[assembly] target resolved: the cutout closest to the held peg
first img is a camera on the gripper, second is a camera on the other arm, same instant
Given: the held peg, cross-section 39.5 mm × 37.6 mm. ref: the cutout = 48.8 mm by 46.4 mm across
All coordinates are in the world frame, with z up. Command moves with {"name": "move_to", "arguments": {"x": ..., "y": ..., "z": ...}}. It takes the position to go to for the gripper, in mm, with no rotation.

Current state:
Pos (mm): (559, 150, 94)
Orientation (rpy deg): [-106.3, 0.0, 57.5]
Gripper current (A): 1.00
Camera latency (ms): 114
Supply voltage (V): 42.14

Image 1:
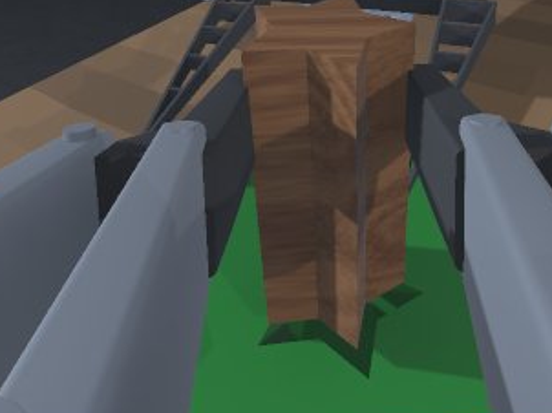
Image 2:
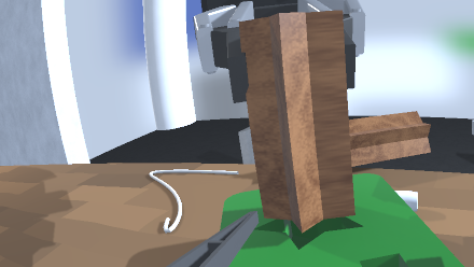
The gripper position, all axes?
(559, 150, 94)
